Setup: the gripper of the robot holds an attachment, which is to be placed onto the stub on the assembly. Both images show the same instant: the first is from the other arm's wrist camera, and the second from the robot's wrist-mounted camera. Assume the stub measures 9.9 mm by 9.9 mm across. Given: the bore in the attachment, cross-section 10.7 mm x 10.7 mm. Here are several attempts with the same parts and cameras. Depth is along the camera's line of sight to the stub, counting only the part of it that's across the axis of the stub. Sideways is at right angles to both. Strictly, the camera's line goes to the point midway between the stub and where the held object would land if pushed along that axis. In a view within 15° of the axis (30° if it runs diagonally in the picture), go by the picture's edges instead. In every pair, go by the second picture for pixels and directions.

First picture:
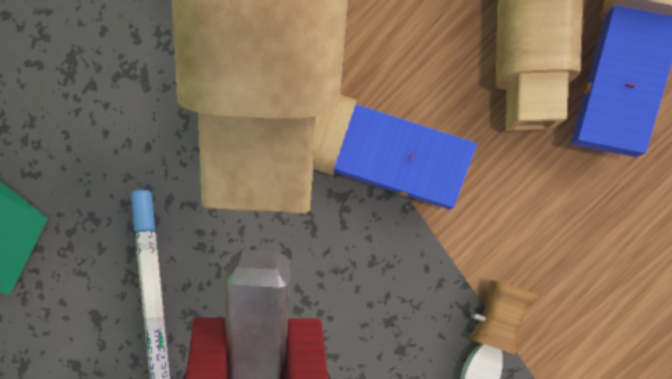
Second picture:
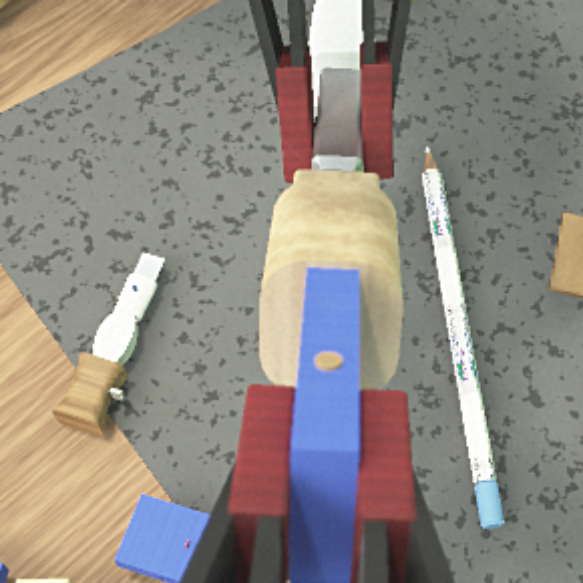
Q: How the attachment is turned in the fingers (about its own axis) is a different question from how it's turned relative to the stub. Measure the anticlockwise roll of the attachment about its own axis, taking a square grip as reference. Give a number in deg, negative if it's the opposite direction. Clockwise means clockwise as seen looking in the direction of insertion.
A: 0.0

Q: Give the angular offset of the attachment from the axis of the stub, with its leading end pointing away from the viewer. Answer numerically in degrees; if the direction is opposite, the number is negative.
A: 0.0

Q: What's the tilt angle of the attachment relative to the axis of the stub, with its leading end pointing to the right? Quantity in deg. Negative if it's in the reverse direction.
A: 0.0

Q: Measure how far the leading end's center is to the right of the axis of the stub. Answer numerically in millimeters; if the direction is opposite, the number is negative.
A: 0

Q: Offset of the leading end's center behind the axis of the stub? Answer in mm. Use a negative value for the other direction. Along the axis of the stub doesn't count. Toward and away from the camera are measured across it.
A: 0

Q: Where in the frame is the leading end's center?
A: (335, 210)

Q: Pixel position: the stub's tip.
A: (336, 184)

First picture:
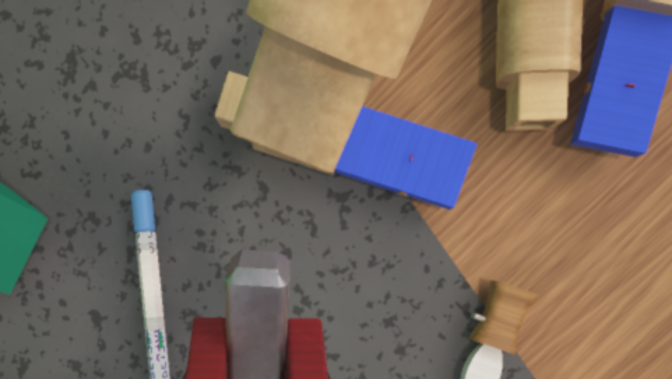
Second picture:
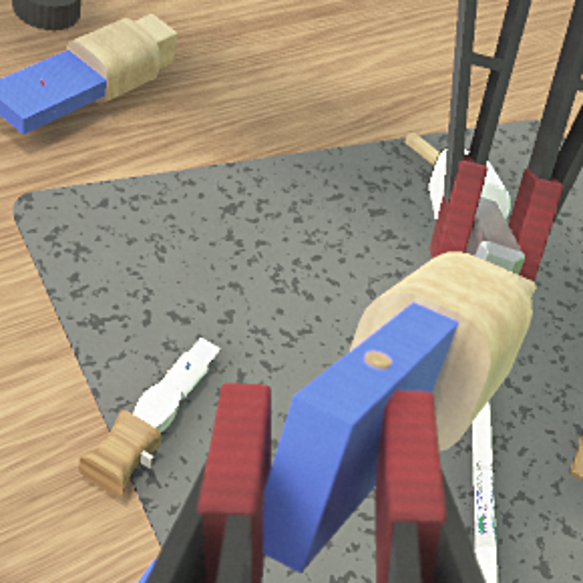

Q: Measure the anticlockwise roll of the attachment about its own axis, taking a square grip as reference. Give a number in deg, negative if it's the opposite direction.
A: -14.9

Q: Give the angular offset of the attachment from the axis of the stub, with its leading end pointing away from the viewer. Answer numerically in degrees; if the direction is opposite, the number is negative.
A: 8.7

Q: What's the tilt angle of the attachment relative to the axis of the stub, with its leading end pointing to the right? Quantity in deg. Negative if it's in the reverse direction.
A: 18.1

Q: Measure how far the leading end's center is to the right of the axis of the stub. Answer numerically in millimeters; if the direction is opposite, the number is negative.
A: -4

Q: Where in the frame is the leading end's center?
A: (485, 303)

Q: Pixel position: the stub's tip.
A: (496, 271)

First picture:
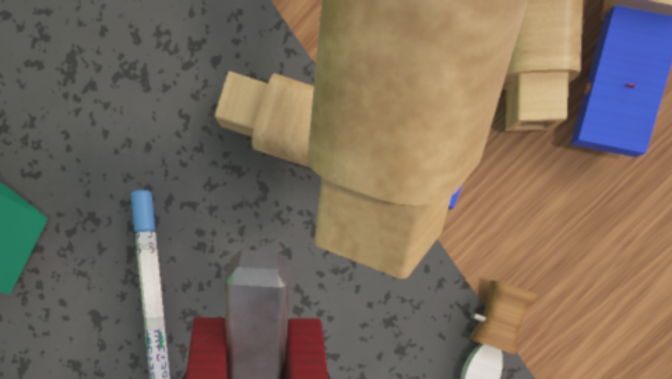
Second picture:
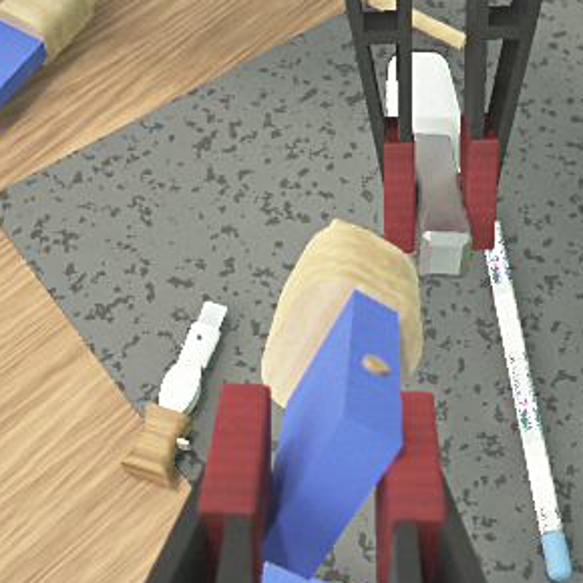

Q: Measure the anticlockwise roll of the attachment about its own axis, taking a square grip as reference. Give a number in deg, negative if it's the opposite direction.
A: -26.8

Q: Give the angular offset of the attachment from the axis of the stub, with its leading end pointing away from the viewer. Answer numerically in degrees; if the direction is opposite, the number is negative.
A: 9.4

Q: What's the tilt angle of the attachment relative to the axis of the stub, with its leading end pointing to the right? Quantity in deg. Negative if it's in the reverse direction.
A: 0.8

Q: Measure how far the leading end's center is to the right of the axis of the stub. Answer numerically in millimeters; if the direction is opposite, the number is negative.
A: -18

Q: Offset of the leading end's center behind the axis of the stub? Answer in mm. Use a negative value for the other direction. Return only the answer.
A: -2

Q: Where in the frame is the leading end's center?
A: (350, 269)

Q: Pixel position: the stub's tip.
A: (445, 260)
